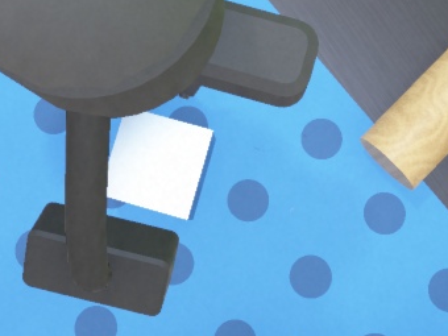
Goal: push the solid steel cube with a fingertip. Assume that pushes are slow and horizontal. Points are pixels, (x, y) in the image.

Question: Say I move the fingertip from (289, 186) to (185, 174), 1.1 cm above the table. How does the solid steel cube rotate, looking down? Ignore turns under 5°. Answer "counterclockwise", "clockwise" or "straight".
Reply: straight
